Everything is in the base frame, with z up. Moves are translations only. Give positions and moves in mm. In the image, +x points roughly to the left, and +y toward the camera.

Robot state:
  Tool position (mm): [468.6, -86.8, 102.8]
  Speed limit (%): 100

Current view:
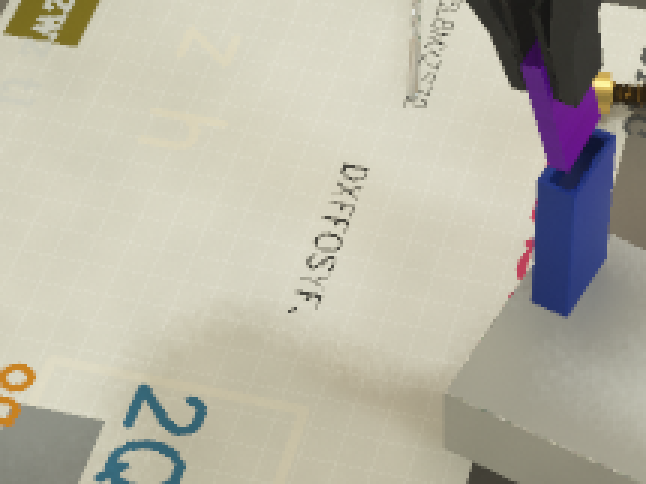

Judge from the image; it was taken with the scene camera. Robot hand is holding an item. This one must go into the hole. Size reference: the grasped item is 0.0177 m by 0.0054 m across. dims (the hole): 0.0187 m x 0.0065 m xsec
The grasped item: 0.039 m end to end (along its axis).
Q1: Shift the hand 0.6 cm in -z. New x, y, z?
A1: [468.6, -86.8, 96.8]

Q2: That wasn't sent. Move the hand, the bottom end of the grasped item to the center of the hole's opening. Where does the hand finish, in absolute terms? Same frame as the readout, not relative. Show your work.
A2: Now at [468.6, -86.8, 102.8]
Move by [-0.9, -0.6, -6.6]
x: 468.6 - 0.9 = 467.7
y: -86.8 - 0.6 = -87.4
z: 102.8 - 6.6 = 96.2
=> [467.7, -87.4, 96.2]
